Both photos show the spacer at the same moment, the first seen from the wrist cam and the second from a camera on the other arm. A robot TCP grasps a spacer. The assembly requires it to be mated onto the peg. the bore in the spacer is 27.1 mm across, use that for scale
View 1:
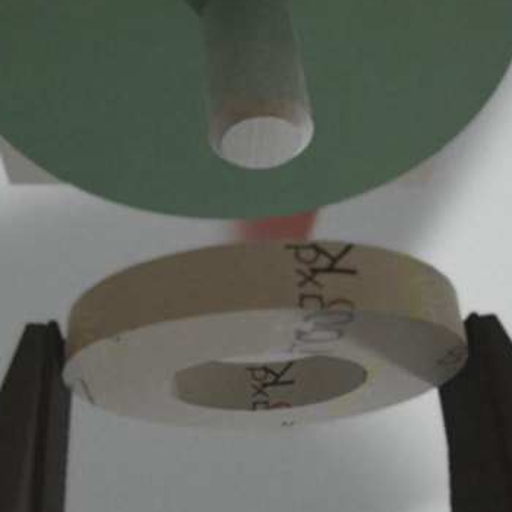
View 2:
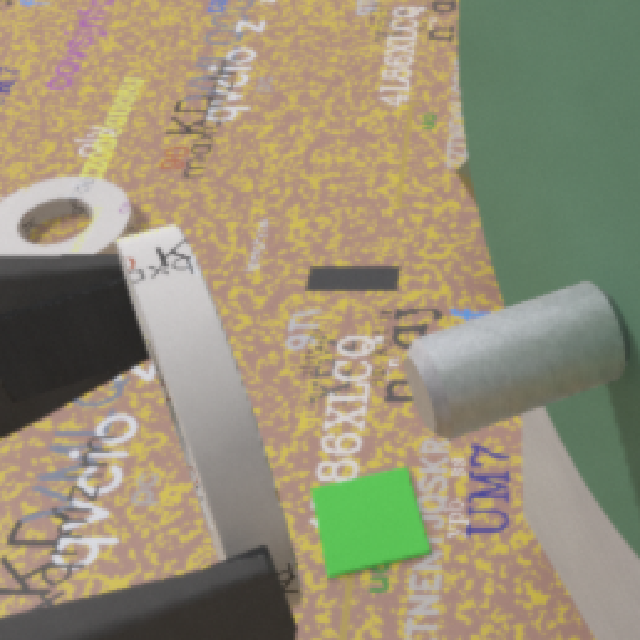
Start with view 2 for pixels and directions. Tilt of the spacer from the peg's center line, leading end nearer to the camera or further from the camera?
Further

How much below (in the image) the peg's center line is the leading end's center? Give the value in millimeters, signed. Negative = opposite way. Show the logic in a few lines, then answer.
Leading end at [236, 417], peg at [419, 394]
Gap along the axis ≈ 26.4 mm
Pushed straight on, it lands at [416, 356]
Its miss has a component of 37.0 px toward the top of the picture
Scale that way ≈ 6.91 px/mm
Offset = 37.0 / 6.91 = 5.4 mm
Answer: -5.4

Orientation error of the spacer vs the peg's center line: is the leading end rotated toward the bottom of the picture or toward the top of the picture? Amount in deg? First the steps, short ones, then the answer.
Leading end at [236, 417]
10 mm back along its center line: [163, 440]
If it were straight, that would be at [164, 442]
The difference has a component of 1.8 px toward the top of the picture
At about 7.54 px/mm, that's 1.8 / 7.54 = 0.2 mm
Its rear end leans asin(0.2 / 10) = 1° that way, so its leading end points toward the bottom of the picture
Answer: Down, 1°

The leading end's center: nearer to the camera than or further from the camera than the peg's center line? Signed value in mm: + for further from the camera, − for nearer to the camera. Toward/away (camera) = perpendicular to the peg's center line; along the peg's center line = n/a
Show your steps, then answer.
View 2: leading end at [236, 417], peg at [419, 394]
View 1: leading end at [263, 332], peg at [261, 143]
Let g be the gap along the axis, d the offset away from view 2's camera, and s the offset downward in view 2
s ≈ -5.4 mm
In view 2 it looks 24.5 mm out along the axis: 0.98 g + 0.2 d = 24.5
In view 1 it looks -2.1 mm across the axis (right is positive): 0.79 d - 0.61 s = -2.1
Solving: g = 26.4 mm, d = -6.8 mm
Answer: -6.8

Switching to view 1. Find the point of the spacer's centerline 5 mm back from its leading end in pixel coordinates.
[265, 366]

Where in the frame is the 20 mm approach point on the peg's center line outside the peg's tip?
[273, 261]

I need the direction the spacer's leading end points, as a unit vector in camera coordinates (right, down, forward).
[0.01, -0.83, 0.56]

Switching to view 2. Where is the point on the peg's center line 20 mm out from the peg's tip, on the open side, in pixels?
[290, 439]

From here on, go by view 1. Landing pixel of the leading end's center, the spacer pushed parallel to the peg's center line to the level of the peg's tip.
[252, 178]
